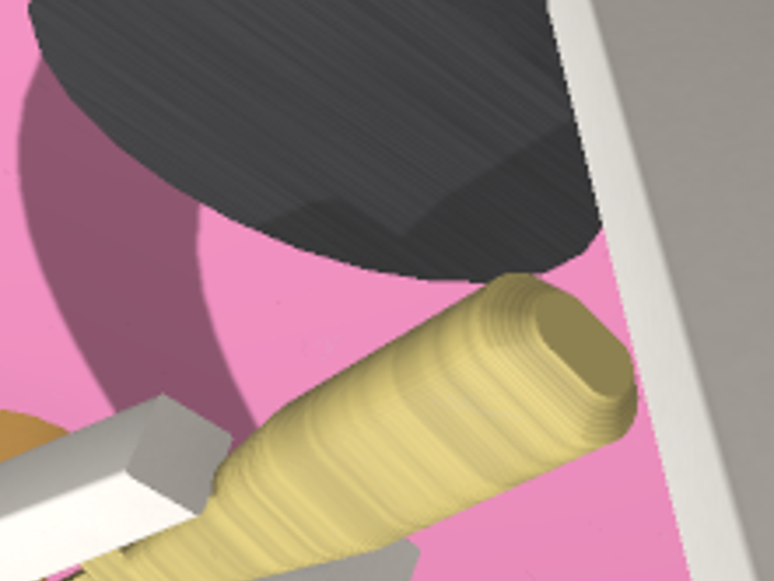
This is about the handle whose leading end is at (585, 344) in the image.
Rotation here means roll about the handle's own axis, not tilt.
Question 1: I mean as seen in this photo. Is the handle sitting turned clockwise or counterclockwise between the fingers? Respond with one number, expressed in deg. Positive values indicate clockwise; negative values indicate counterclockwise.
16

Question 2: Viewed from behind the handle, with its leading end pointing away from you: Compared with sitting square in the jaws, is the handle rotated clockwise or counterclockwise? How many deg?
16 degrees counterclockwise

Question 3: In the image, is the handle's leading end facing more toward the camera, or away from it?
Toward

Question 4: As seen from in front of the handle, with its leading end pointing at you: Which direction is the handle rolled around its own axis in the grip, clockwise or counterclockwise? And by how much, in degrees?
16 degrees clockwise
